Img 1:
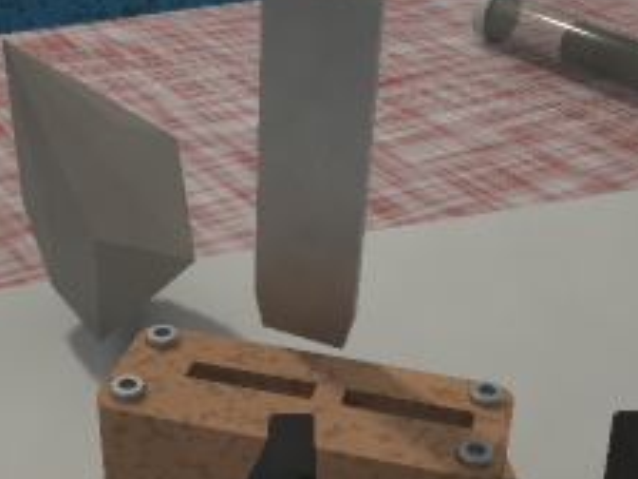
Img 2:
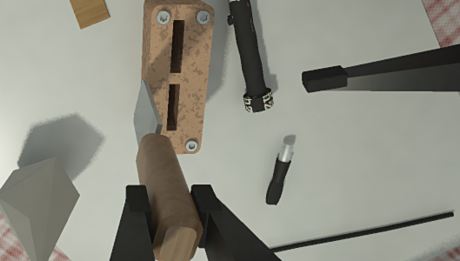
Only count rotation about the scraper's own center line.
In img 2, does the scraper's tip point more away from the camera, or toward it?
away

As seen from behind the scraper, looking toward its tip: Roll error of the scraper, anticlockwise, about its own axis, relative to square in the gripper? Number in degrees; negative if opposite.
-11

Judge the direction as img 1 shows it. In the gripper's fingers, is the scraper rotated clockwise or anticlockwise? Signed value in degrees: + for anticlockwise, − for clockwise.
-11
